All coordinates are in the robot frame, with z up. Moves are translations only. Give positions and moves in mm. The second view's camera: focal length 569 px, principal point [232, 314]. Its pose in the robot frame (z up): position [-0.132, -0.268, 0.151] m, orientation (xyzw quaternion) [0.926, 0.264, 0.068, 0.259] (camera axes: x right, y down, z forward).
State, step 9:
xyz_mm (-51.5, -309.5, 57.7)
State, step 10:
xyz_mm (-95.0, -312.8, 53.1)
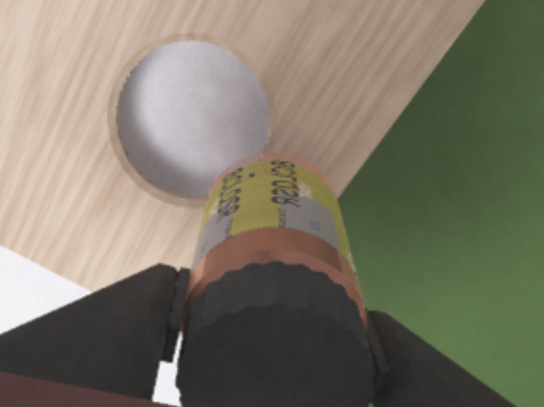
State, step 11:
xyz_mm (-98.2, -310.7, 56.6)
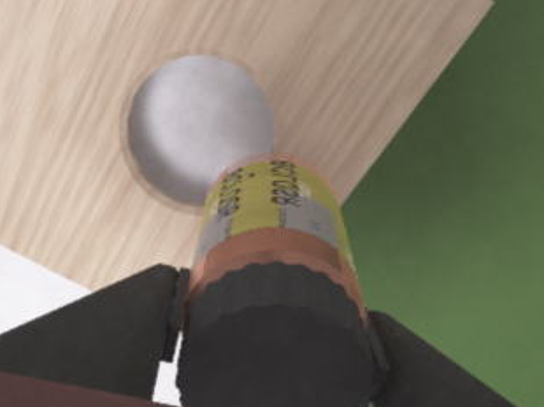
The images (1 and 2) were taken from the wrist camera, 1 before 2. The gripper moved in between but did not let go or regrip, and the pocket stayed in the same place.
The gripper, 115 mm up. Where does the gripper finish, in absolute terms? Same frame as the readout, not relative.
(-98.2, -310.7, 171.6)

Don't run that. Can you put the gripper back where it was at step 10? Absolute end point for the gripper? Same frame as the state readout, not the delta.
(-95.0, -312.8, 53.1)
